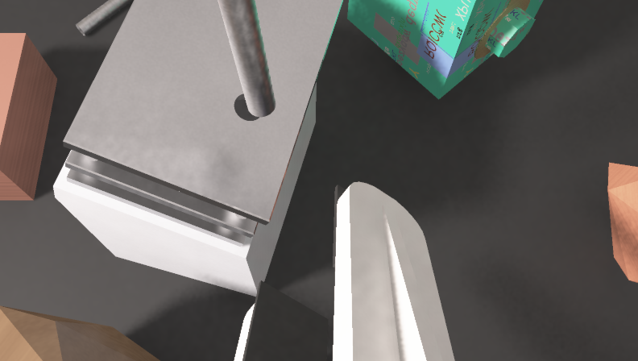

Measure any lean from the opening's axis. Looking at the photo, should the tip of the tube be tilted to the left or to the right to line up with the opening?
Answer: To the left.

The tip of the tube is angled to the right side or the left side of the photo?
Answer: It is angled to the right side.

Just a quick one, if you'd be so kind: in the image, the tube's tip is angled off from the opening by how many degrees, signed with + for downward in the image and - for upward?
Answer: +8.3°

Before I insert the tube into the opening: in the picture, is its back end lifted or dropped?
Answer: Lifted

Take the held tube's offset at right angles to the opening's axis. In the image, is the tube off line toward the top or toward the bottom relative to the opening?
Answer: Toward the bottom

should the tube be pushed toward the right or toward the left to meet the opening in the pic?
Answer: toward the right

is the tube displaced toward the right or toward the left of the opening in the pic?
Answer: toward the left
